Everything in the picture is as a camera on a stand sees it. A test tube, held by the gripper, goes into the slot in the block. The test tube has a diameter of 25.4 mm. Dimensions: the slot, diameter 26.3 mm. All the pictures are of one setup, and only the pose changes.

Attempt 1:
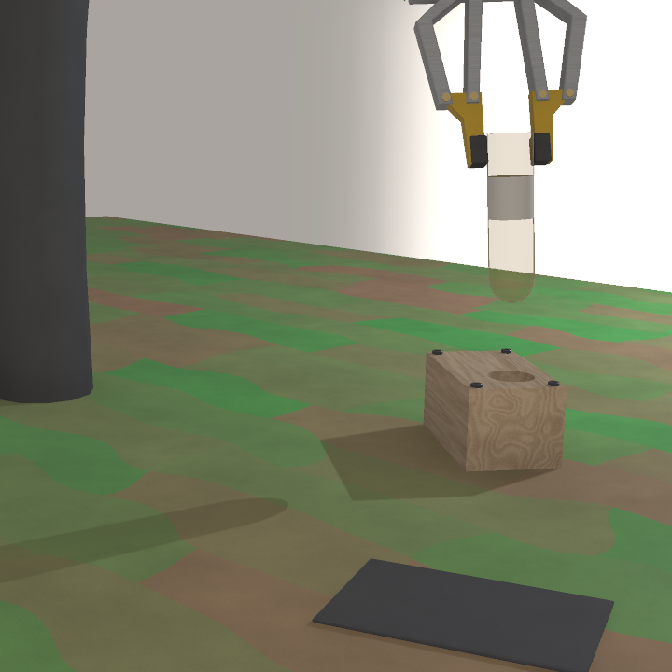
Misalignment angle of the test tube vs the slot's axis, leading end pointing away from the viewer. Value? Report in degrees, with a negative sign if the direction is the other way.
-1

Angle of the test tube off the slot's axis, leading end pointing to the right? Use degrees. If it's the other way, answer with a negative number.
4
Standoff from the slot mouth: 40.6 mm

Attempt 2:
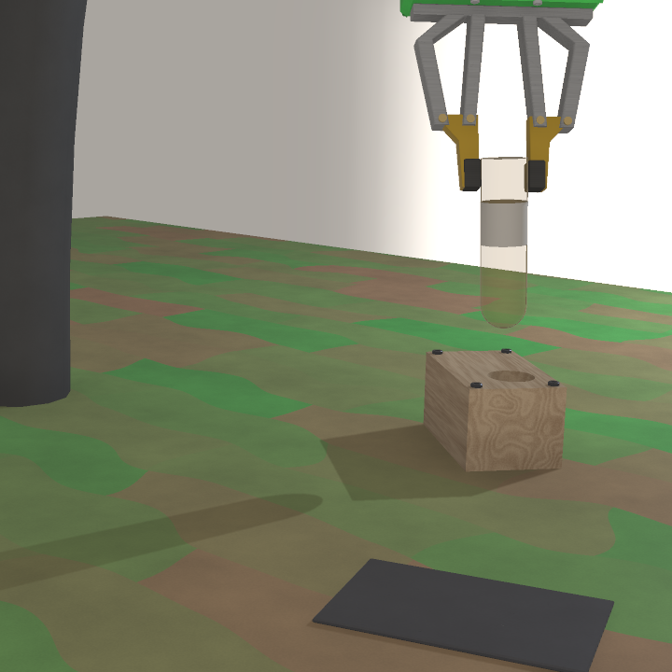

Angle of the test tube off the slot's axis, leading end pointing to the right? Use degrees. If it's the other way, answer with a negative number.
3
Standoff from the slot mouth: 27.4 mm

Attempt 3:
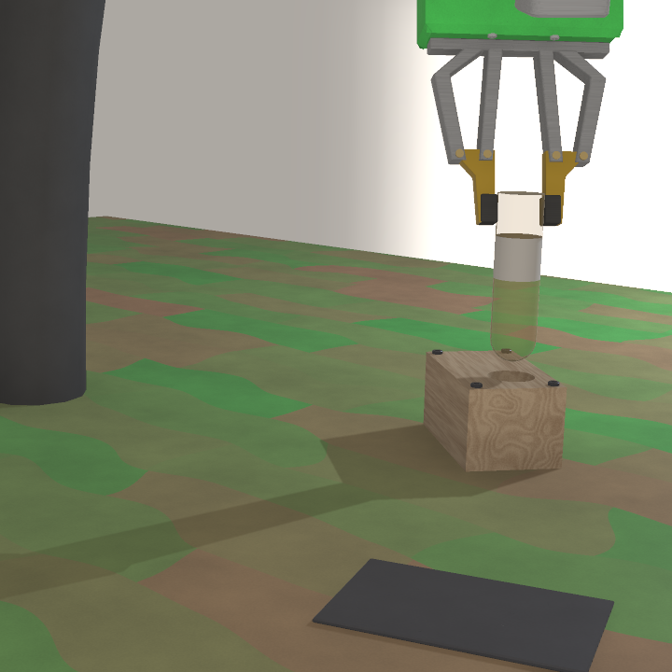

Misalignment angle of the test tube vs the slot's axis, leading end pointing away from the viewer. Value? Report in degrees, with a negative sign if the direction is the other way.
0

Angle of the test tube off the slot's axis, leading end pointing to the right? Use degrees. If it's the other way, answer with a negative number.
0
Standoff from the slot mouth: 8.9 mm

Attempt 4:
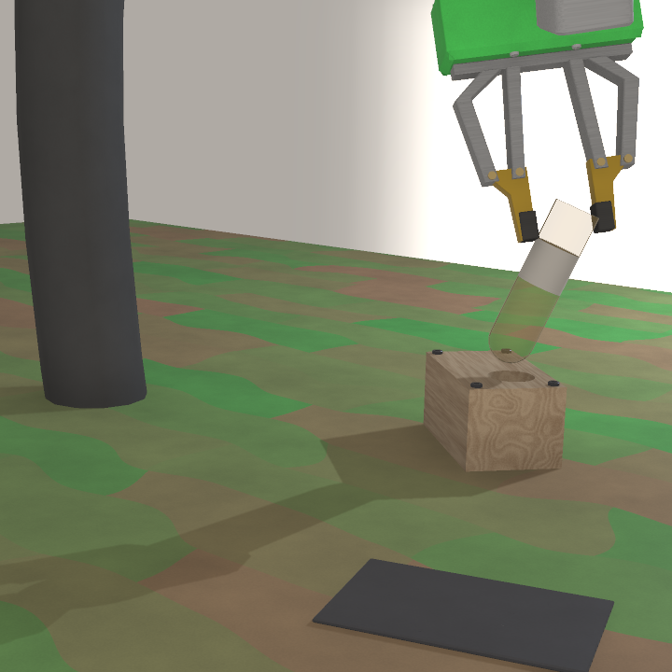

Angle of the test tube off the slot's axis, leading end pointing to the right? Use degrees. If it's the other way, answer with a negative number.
-23
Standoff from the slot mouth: 9.0 mm

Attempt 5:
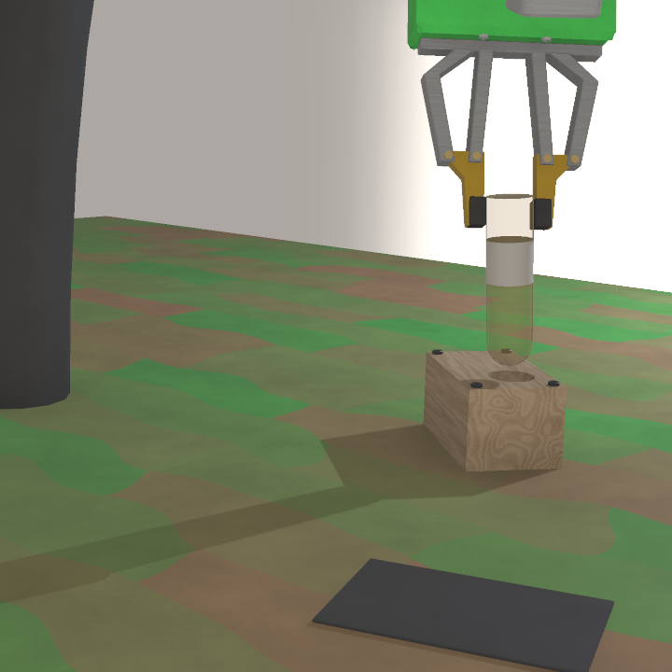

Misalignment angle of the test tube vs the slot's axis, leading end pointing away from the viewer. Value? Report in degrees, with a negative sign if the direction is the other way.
2

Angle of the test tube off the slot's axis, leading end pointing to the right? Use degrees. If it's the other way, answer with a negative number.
3
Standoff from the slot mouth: 7.9 mm

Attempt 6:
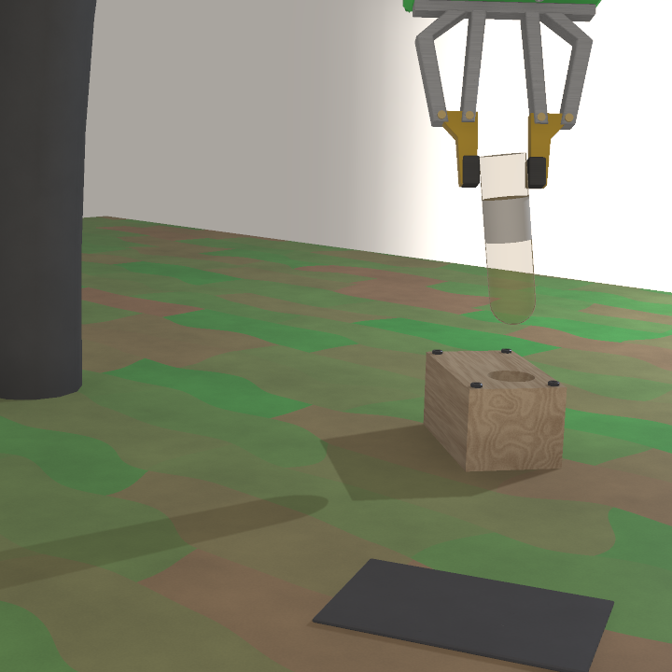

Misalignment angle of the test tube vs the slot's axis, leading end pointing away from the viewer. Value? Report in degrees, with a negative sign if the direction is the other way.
-1

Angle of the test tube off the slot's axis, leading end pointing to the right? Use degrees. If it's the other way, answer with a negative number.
7
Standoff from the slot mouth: 29.6 mm

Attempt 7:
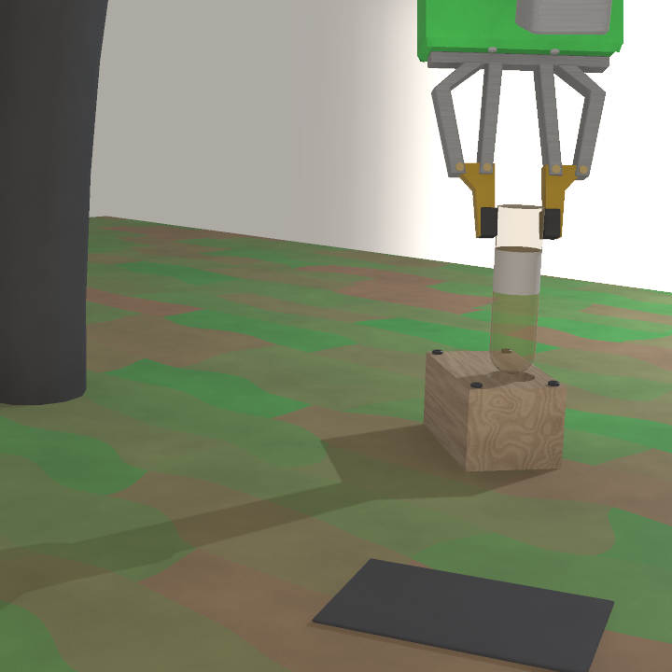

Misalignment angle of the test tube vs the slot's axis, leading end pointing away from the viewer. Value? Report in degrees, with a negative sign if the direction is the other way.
0

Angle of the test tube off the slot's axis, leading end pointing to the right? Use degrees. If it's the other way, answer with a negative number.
0
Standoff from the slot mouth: 1.6 mm

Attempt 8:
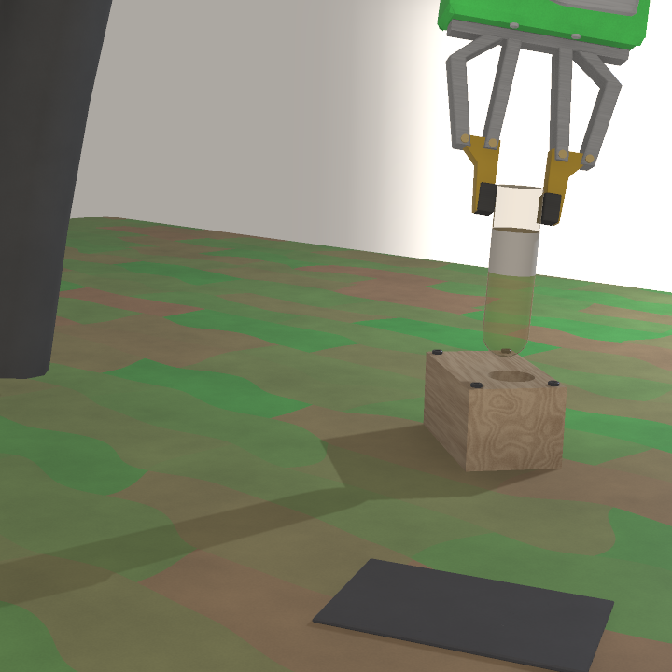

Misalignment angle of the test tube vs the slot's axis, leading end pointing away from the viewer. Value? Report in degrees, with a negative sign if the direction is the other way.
0

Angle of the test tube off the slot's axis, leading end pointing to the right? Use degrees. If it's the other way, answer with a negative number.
-2
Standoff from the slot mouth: 12.7 mm
